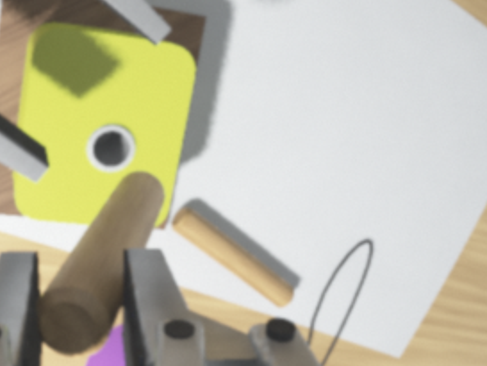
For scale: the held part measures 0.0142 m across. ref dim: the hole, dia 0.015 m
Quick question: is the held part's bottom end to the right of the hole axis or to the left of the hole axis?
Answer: left
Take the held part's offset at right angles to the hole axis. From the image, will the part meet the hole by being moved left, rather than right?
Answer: No
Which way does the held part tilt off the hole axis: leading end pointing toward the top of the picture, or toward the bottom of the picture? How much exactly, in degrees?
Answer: down, 1°
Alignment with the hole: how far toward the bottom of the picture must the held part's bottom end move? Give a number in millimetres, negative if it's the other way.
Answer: +5.9
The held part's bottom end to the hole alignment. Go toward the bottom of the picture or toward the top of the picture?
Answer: down
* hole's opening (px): [111, 148]
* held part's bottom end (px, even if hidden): [141, 192]
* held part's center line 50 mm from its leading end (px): [105, 259]
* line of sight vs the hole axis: 17°
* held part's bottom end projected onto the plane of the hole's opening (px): [102, 134]
